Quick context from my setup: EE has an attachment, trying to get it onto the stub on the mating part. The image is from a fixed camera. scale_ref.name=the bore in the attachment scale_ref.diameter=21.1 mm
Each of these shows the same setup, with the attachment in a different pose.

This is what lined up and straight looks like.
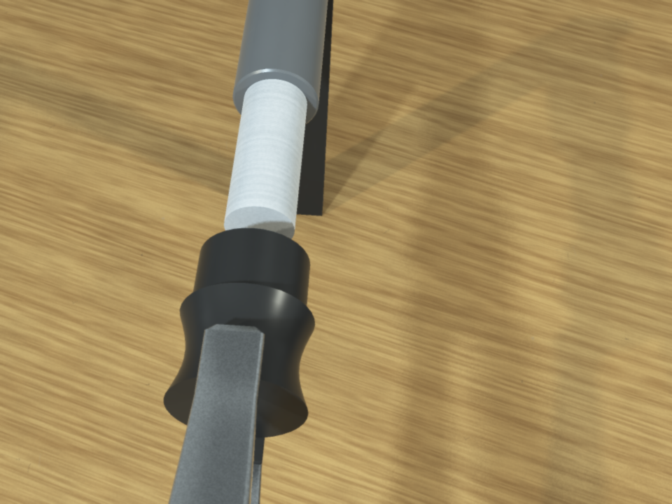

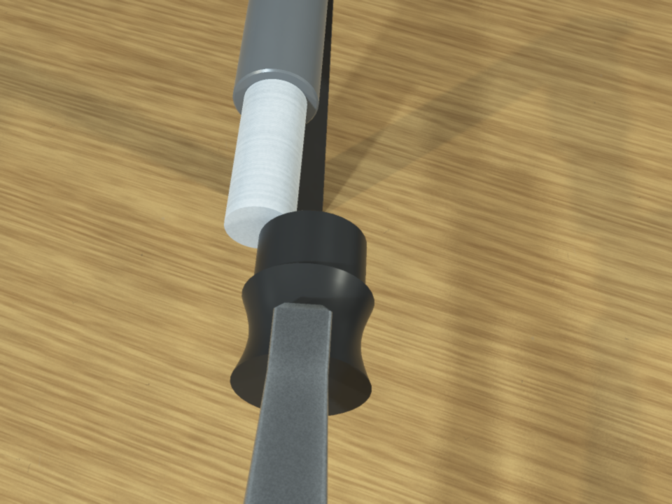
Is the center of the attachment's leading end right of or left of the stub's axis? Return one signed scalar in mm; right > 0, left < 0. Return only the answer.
15.0
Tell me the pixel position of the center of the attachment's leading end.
(312, 243)
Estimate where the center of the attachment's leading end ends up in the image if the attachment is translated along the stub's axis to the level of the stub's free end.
(313, 231)

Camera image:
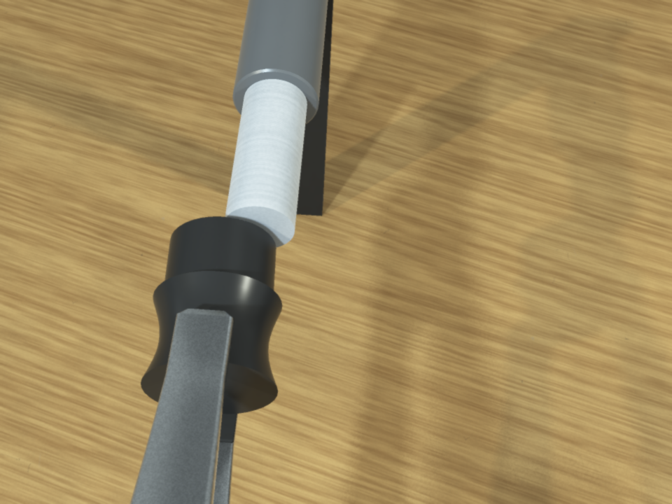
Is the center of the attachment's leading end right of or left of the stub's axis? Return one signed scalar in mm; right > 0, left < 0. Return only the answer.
-9.1
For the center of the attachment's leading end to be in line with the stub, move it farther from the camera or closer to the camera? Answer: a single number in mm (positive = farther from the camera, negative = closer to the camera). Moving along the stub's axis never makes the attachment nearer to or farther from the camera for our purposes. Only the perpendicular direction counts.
-8.4
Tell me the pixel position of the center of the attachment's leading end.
(223, 245)
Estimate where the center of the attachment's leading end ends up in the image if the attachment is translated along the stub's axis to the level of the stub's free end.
(224, 240)

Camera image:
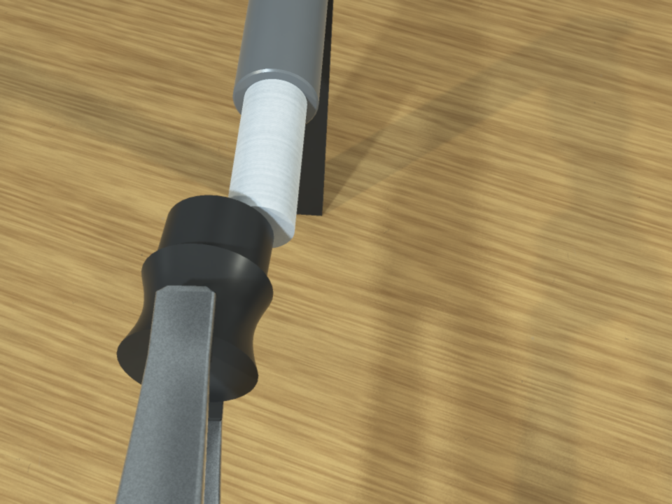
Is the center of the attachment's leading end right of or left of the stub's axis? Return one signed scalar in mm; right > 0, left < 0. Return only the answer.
-10.4
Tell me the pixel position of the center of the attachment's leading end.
(220, 230)
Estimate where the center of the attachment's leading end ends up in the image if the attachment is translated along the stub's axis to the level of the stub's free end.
(221, 225)

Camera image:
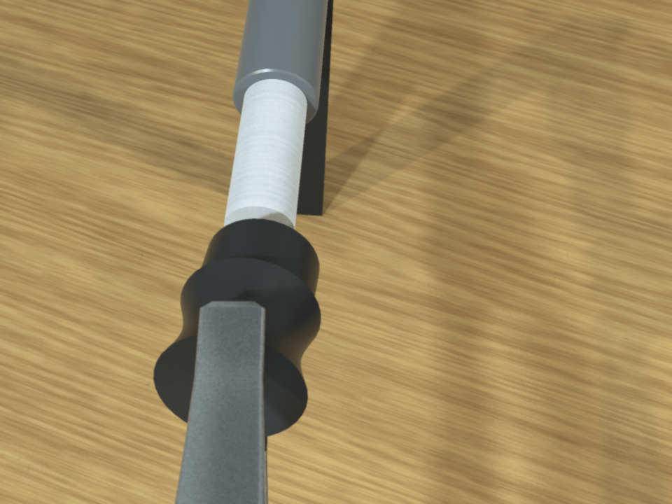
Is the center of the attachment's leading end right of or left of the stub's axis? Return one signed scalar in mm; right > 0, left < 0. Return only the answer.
2.2
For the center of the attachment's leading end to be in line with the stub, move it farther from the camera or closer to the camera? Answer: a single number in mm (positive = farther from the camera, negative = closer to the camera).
5.8
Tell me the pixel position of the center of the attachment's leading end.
(263, 263)
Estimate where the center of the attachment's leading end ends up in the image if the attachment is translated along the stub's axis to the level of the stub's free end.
(269, 216)

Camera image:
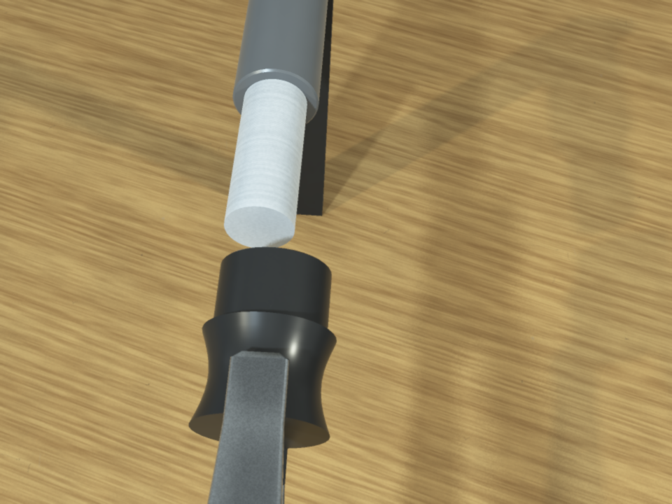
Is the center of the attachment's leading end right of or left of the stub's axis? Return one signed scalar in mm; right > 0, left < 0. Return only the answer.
5.9
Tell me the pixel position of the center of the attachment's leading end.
(276, 270)
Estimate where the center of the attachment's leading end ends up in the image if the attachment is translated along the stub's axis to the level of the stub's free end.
(281, 229)

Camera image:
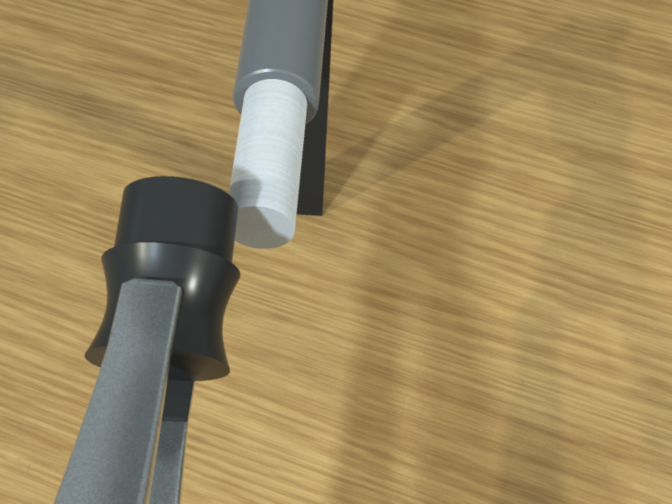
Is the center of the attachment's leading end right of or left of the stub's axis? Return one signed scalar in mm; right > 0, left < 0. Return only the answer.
-21.6
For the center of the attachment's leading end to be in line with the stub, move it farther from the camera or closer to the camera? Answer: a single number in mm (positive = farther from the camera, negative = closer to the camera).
11.1
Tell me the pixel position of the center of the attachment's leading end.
(181, 201)
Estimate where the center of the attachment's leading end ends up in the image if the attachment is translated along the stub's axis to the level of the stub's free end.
(183, 190)

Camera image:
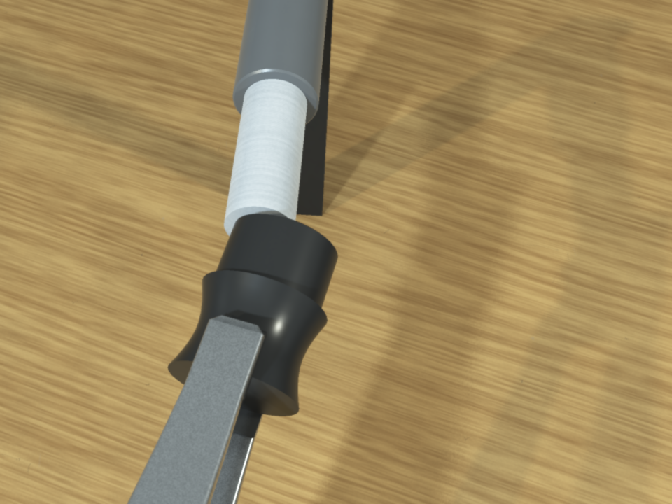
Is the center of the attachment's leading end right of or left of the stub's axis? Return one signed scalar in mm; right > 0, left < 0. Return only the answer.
7.7
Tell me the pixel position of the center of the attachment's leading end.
(286, 241)
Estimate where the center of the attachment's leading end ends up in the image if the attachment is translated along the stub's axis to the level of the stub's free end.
(287, 229)
